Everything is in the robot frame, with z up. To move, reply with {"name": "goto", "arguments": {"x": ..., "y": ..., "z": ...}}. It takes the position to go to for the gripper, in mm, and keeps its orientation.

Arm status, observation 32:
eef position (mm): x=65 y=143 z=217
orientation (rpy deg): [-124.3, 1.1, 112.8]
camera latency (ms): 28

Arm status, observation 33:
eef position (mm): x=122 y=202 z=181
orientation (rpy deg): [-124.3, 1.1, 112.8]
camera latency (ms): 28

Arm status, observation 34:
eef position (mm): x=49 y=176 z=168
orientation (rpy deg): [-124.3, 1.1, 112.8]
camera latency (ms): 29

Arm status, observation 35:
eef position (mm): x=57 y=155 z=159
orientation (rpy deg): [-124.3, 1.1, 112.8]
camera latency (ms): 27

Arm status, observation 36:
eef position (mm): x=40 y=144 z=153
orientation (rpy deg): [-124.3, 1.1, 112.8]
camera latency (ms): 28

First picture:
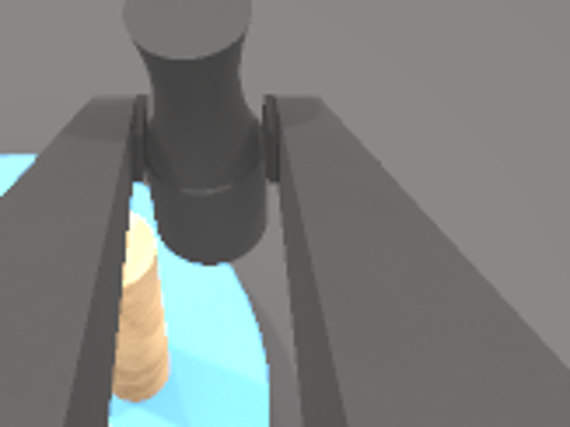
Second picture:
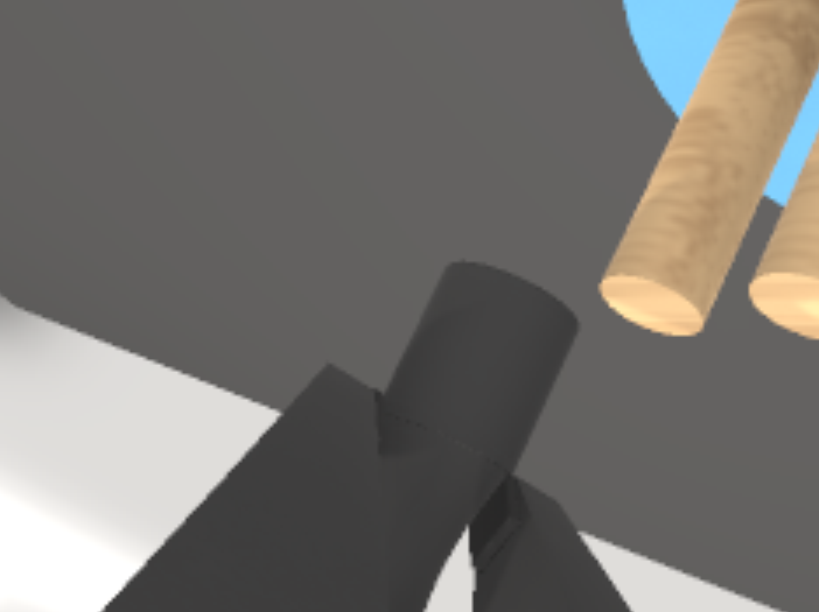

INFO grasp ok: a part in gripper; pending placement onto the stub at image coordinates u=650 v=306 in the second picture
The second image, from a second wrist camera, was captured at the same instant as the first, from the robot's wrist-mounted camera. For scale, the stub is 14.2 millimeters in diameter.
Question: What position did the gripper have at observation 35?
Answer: x=57 y=155 z=159
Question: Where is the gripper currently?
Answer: x=40 y=144 z=153
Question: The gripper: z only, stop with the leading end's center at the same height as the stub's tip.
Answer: {"name": "goto", "arguments": {"x": 40, "y": 144, "z": 144}}
